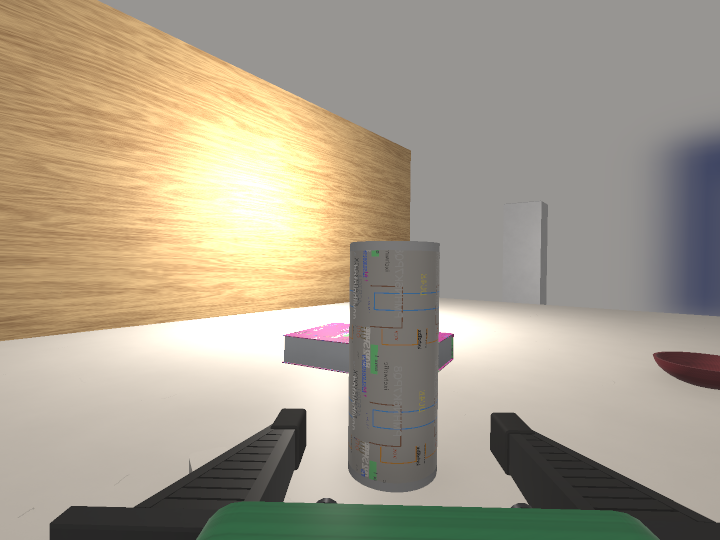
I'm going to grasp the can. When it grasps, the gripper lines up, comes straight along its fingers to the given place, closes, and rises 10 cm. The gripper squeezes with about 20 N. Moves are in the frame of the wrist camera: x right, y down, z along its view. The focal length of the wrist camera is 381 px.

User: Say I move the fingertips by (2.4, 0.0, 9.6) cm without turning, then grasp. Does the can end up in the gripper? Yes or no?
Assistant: No

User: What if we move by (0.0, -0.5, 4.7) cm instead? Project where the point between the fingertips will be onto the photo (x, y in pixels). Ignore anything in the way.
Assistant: (387, 376)

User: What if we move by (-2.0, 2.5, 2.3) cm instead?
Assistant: (341, 468)
